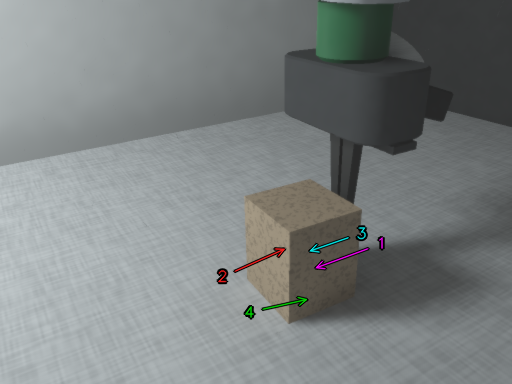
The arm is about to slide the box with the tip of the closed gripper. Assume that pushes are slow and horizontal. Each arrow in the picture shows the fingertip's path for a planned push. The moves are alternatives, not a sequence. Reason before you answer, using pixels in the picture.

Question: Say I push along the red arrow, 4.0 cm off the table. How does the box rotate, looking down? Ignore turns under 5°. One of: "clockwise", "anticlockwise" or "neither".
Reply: Center of mass: (300, 247)
Path: (235, 271) to (284, 249)
Looking along the push, its line passes 0.1 cm left of the center of mass.
That leaves almost no lever to turn it.
Answer: neither

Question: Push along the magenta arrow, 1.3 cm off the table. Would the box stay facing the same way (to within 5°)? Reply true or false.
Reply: Center of mass: (300, 247)
Path: (367, 248) to (316, 267)
The line of the push goes through the center of mass.
That leaves almost no lever to turn it.
Answer: true

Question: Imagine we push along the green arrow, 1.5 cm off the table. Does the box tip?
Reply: Center of mass: (300, 247)
Path: (262, 309) to (306, 299)
The push is 1.5 cm up, and the edge of the base is 3.4 cm past the center of mass.
Tipping takes table friction over about 2.3, and most tables have less.
Answer: No
